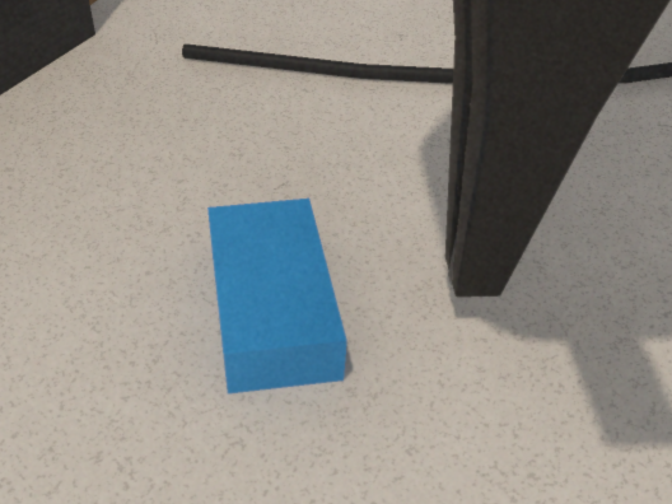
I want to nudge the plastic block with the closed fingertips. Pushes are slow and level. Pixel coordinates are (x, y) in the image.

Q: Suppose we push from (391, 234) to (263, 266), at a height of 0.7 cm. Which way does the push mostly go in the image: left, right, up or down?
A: left

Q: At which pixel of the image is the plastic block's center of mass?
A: (271, 288)

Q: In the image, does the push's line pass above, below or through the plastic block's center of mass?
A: Above it

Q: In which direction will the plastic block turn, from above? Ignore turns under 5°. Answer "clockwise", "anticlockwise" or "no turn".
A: anticlockwise
